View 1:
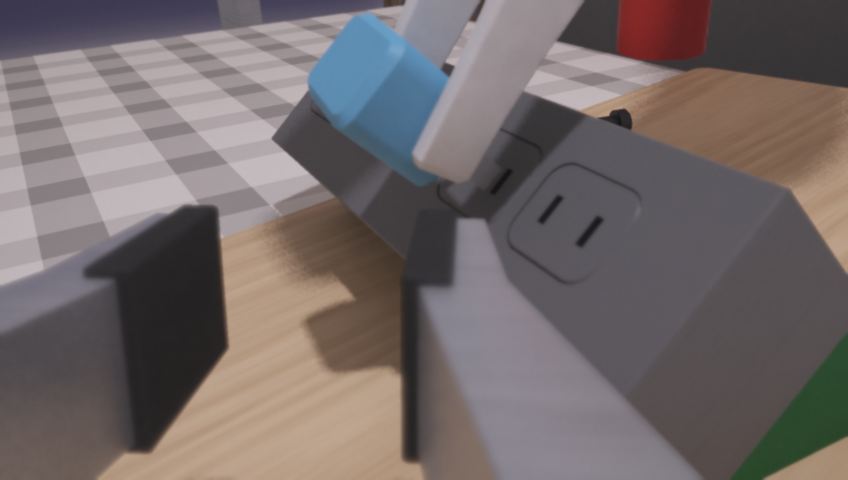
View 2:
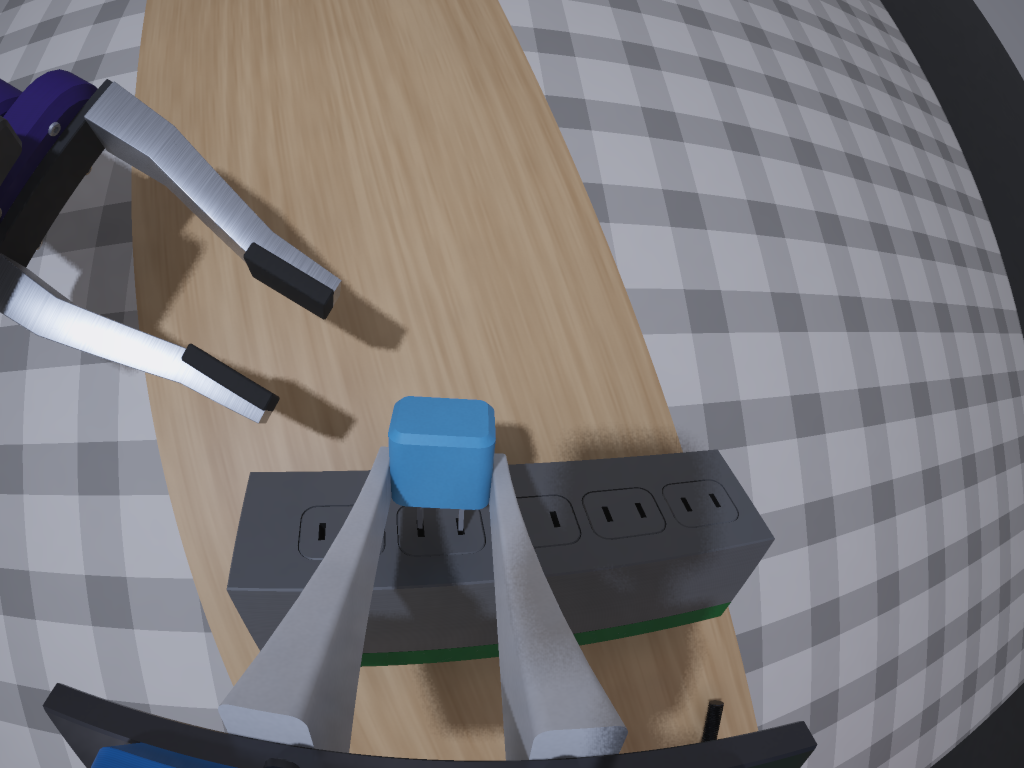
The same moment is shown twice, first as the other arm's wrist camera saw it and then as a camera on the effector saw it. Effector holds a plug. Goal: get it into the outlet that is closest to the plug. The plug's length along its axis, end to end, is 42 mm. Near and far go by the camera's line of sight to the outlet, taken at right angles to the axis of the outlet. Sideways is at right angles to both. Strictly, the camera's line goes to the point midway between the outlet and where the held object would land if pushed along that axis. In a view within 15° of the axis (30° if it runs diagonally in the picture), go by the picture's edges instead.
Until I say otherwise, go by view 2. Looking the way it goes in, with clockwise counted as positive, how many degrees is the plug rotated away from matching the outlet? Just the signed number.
+8
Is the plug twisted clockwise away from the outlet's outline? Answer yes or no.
Yes
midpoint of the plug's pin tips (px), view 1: [480, 167]
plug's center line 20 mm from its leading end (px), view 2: [441, 476]
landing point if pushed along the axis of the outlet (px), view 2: [440, 527]
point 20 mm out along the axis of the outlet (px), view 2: [441, 484]
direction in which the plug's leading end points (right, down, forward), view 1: [0.68, 0.44, 0.59]
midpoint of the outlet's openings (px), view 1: [486, 173]
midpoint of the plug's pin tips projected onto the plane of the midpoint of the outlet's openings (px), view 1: [486, 173]
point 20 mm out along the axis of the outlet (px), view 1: [431, 122]
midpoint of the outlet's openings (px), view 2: [440, 527]
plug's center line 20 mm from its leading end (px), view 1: [420, 121]
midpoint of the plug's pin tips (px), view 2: [440, 522]
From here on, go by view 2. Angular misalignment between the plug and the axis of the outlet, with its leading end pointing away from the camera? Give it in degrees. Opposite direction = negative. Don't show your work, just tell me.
-3
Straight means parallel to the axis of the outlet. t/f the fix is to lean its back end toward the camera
true
